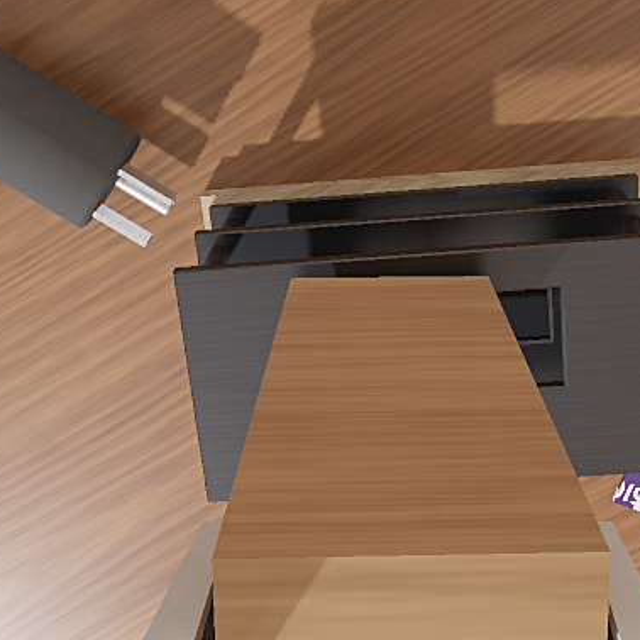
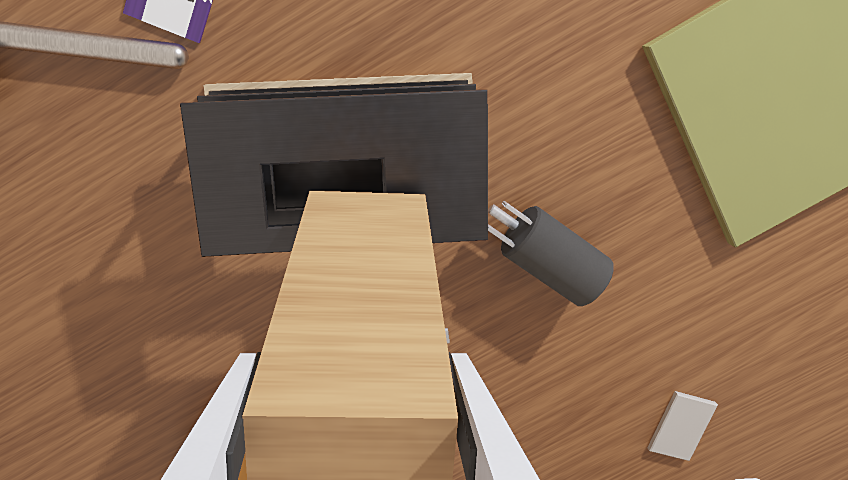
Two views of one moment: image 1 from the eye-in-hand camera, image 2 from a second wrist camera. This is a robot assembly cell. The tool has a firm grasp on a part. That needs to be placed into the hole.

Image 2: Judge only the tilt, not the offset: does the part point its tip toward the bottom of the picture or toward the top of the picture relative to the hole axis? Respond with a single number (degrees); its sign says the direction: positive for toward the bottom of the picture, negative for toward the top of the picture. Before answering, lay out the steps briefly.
Tip at (367, 219)
50 mm back along its center line: (362, 283)
If it were straight, that would be at (368, 264)
The difference has a component of 18.8 px toward the bottom of the picture
At about 3.13 px/mm, that's 18.8 / 3.13 = 6.0 mm
Its tail end leans asin(6.0 / 50) = 7° that way, so its tip points toward the top of the picture
=> -7

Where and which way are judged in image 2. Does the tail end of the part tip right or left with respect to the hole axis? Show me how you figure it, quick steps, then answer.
Tip at (367, 219)
50 mm back along its center line: (362, 283)
If it were straight, that would be at (368, 264)
The difference has a component of 6.5 px left
At about 3.35 px/mm, that's 6.5 / 3.35 = 1.9 mm
Its tail end leans asin(1.9 / 50) = 2° that way, so its tip points right
=> Left

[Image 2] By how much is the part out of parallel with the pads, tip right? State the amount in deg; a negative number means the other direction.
2

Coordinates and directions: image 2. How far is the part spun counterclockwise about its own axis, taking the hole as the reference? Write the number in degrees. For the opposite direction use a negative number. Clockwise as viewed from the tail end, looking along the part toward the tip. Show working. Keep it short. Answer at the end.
Across its tip, its midline runs from (310, 217) to (423, 220)
Matched to the hole, that would run from (310, 221) to (423, 216)
So it's rolled about 4° clockwise
=> -4

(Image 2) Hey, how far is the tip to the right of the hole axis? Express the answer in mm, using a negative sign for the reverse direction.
15.5

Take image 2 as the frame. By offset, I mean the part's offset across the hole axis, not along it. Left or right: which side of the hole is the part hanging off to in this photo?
right

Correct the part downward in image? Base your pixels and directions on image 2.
No

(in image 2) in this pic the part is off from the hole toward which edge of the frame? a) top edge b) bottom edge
b

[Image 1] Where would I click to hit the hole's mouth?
(462, 345)

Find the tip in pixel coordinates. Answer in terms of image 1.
(390, 324)

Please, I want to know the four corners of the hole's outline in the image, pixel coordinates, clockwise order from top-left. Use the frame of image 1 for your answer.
(357, 303), (561, 288), (564, 386), (366, 400)

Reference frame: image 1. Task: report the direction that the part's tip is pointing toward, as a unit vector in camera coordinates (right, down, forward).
[-0.03, -0.20, 0.98]

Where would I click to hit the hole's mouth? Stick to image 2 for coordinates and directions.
(324, 193)

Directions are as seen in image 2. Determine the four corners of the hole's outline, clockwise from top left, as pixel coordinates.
(261, 165), (383, 159), (386, 220), (267, 227)

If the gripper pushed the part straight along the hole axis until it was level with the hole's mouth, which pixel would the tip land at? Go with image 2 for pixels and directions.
(367, 214)

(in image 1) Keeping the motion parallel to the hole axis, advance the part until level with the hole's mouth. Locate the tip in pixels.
(390, 313)

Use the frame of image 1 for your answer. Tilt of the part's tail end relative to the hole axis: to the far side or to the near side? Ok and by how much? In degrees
Near side, 7°

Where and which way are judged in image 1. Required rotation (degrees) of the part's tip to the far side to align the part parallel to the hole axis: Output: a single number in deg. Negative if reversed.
-7
